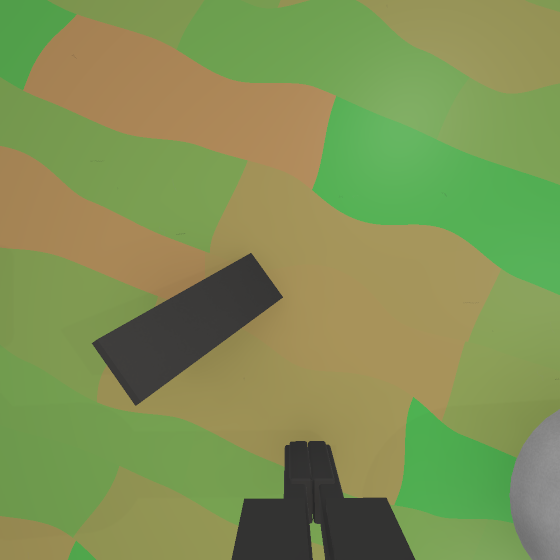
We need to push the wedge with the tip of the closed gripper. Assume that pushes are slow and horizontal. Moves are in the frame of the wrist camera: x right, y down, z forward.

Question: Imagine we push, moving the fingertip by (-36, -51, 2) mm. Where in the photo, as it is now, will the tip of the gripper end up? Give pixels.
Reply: (215, 326)

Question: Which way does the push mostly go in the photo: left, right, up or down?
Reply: up

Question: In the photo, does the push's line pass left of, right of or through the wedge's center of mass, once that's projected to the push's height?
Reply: Right of it

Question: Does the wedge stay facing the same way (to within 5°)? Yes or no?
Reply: No
